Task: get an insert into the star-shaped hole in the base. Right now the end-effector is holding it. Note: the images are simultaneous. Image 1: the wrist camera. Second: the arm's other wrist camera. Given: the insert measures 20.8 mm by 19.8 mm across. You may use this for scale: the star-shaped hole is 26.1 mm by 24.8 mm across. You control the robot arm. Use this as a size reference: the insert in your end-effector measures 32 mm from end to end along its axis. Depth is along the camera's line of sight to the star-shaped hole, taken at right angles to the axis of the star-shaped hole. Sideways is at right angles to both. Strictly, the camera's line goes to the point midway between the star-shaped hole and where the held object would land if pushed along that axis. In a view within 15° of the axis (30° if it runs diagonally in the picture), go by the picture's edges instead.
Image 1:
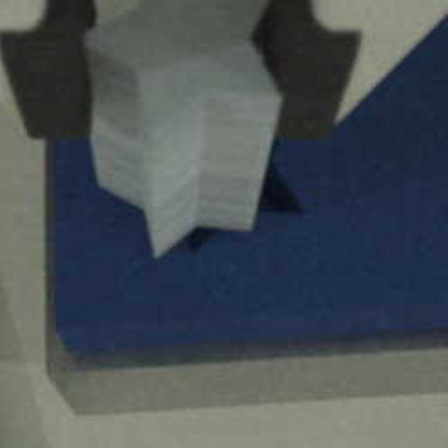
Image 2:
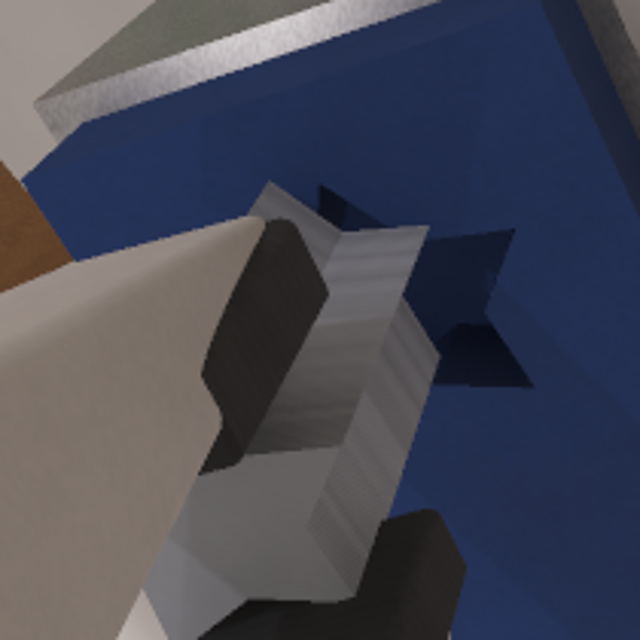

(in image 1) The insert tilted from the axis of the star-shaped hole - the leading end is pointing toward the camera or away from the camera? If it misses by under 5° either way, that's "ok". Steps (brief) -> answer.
Leading end at (182, 185)
30 mm back along its center line: (186, 48)
If it were straight, that would be at (183, 53)
The difference has a component of 4.5 px away from the camera
At about 8.71 px/mm, that's 4.5 / 8.71 = 0.5 mm
Its rear end leans asin(0.5 / 30) = 1° that way, so its leading end points toward the camera
Answer: ok
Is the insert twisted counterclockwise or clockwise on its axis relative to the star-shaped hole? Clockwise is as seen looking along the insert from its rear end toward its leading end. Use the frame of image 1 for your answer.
Clockwise
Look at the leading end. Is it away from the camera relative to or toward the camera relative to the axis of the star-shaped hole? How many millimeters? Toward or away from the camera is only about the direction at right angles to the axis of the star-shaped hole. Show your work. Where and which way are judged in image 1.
Image 1: leading end at (182, 185), star-shaped hole at (216, 163)
Image 2: leading end at (326, 292), star-shaped hole at (395, 316)
Let g be the gap along the axis, d the offset away from image 1's camera, and s the offset to the right in image 1
s ≈ -4.4 mm
In image 1 it looks -3.2 mm out along the axis: 0.45 g + 0.89 d + 0.04 s = -3.2
In image 2 it looks 0.1 mm out along the axis: 0.54 g - 0.53 d + 0.66 s = 0.1
Solving: g = 1.5 mm, d = -4.2 mm
Answer: Toward, 4.2 mm
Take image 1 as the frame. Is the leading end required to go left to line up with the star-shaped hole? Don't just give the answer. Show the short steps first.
Leading end at (182, 185), star-shaped hole at (216, 163)
Gap along the axis ≈ 1.4 mm
Pushed straight in, it lands at (182, 189)
Its miss has a component of 32.6 px left
Scale that way ≈ 7.47 px/mm
Offset = 32.6 / 7.47 = 4.4 mm
Answer: No
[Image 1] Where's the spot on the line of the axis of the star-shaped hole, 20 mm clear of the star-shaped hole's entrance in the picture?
(223, 83)
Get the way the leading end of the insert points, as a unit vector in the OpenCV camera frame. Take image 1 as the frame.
[-0.01, 0.37, 0.93]
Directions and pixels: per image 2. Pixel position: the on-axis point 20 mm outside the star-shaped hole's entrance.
(336, 451)
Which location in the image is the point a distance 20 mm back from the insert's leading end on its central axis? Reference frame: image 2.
(258, 428)
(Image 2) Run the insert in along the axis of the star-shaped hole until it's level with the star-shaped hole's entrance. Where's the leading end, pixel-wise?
(330, 284)
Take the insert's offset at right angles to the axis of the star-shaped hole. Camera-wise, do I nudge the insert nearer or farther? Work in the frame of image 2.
farther
